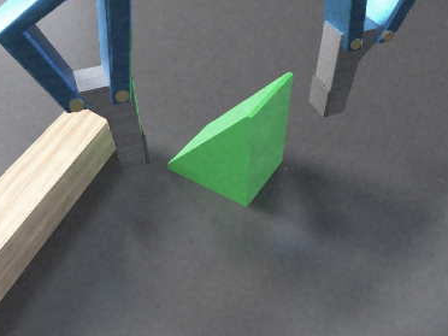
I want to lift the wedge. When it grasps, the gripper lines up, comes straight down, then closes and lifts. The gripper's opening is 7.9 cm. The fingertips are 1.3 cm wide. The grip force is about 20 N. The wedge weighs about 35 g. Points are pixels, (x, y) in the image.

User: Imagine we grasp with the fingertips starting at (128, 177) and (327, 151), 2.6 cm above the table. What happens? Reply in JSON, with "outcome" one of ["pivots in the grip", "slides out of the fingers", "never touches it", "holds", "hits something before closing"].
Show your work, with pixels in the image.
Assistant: Way in: clear.
The fingers overlap it by 2.3 cm from their tips.
They meet a corner or a slope.
That's too steep for friction to hold.
Answer: {"outcome": "slides out of the fingers"}
